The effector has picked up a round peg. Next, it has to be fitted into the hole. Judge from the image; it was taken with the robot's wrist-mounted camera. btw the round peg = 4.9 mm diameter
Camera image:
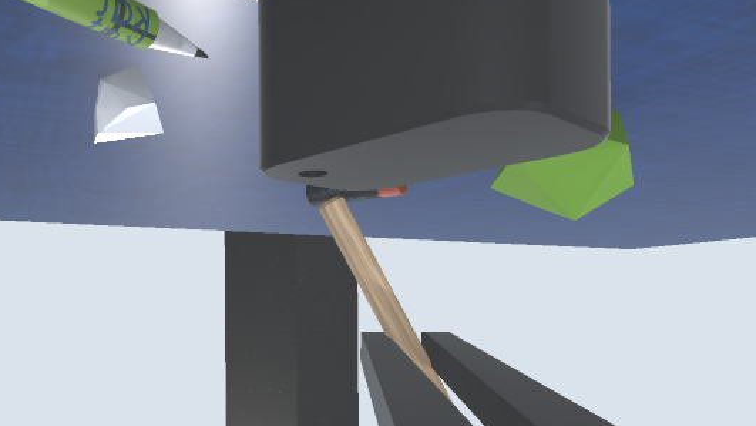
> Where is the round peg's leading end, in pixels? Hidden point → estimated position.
[329, 200]
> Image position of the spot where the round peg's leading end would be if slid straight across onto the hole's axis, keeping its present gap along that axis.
[313, 197]
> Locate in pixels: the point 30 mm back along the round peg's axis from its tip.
[405, 343]
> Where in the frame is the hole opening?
[312, 173]
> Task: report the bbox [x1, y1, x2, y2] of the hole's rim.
[297, 170, 328, 177]
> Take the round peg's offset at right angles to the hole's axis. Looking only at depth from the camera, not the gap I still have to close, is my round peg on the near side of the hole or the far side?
It's on the far side.
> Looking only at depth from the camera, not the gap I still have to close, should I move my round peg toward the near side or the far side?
Toward the near side.
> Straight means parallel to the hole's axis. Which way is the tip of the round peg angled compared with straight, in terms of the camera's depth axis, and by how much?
Toward the camera, 7°
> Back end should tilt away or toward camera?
toward
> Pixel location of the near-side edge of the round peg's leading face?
[329, 199]
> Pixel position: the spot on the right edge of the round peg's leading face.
[337, 195]
